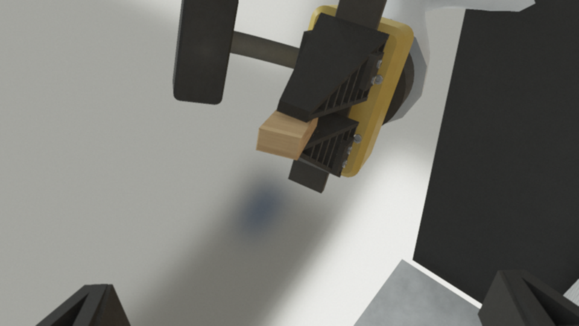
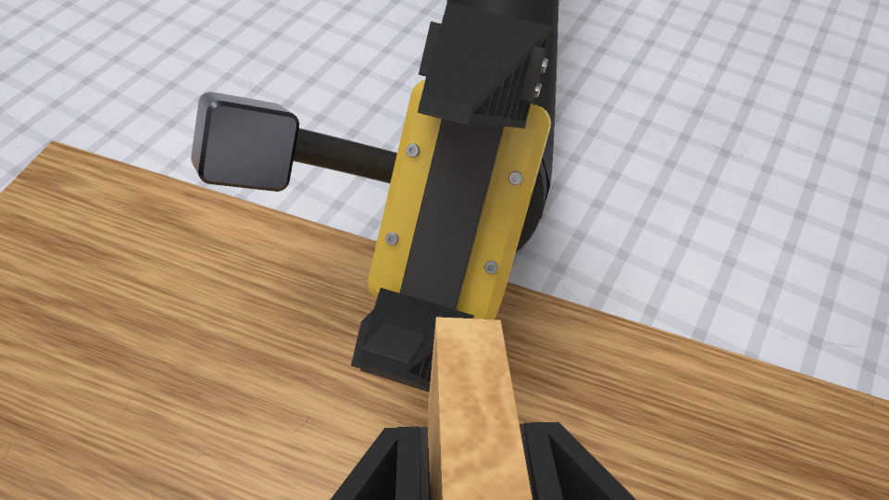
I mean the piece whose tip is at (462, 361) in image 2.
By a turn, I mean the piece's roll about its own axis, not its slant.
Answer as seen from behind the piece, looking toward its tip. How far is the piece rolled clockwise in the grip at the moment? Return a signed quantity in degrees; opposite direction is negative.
5
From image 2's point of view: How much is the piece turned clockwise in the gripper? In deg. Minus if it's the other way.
5
